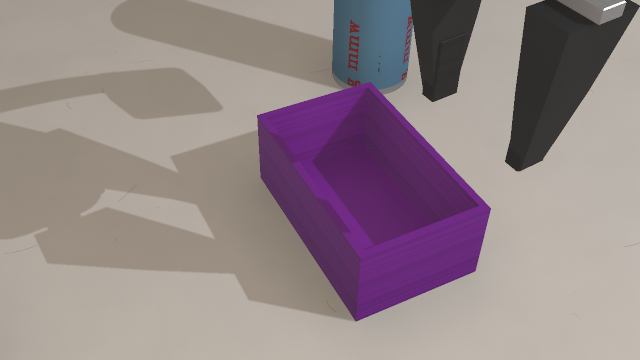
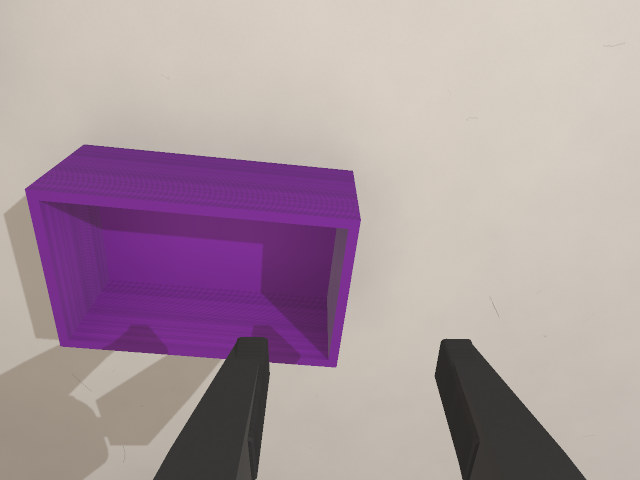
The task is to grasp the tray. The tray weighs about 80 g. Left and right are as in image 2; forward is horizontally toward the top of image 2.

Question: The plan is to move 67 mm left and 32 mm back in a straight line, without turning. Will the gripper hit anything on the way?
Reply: No
